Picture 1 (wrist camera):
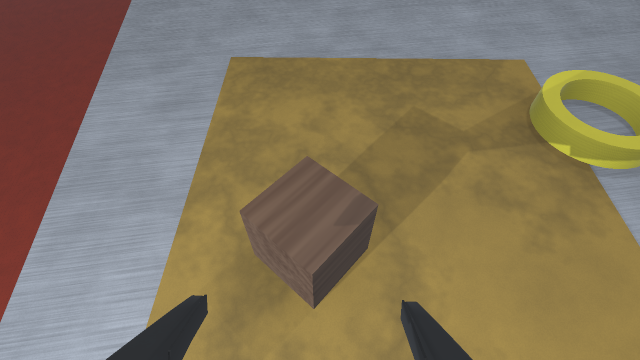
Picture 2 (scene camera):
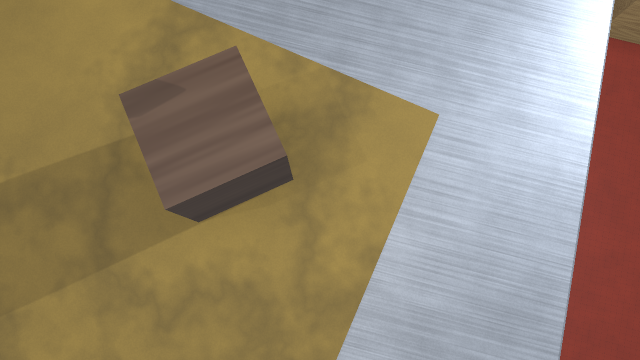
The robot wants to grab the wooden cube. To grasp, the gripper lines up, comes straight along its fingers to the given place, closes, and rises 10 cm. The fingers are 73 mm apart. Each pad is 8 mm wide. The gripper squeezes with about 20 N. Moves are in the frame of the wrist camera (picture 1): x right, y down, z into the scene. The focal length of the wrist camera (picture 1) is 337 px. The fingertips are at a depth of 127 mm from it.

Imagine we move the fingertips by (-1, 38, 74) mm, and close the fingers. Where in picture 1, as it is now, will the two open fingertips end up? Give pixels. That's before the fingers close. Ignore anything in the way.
(246, 322) and (369, 325)

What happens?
The fingers miss it, and close on air.

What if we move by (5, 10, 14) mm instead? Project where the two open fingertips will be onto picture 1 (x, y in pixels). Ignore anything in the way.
(230, 314) and (404, 319)

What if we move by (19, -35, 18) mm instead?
(265, 208) and (435, 212)

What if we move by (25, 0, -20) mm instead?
(264, 326) and (496, 333)
